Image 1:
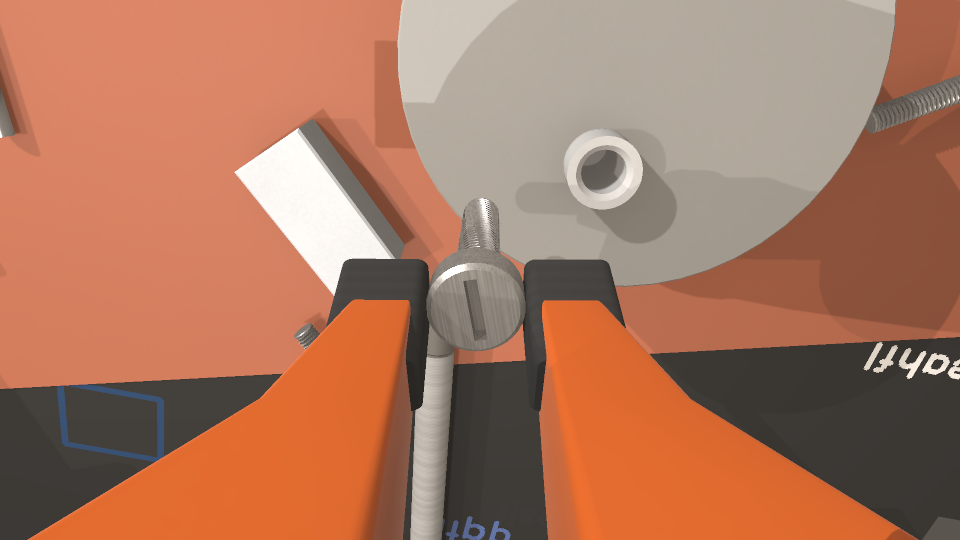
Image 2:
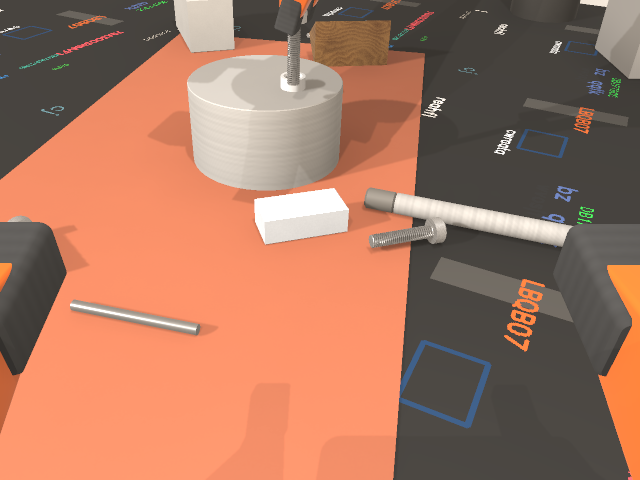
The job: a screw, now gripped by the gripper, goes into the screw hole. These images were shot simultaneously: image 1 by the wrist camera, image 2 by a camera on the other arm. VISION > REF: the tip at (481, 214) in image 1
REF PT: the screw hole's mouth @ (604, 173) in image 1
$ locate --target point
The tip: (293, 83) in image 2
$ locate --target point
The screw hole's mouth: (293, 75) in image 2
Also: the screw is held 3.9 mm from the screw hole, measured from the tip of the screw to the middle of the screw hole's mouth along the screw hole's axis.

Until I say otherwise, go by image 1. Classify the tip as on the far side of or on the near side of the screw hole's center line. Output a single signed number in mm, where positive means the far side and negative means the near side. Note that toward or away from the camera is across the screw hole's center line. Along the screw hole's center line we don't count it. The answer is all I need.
0.0
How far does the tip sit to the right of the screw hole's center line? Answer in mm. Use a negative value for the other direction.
-21.2
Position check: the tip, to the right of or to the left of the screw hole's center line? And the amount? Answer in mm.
21.2 mm left
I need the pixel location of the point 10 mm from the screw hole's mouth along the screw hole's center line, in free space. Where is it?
(616, 191)
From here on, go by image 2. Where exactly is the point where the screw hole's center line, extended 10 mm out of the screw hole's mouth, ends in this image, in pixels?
(293, 55)
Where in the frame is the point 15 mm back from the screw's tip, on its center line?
(293, 51)
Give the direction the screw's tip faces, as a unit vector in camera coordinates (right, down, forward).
[-0.03, 0.82, 0.56]
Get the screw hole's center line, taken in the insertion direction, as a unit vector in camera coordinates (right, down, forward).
[-0.03, 0.82, 0.56]
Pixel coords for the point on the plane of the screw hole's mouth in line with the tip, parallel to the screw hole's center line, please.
(293, 91)
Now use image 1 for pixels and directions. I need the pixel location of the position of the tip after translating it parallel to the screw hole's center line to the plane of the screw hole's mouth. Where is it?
(481, 206)
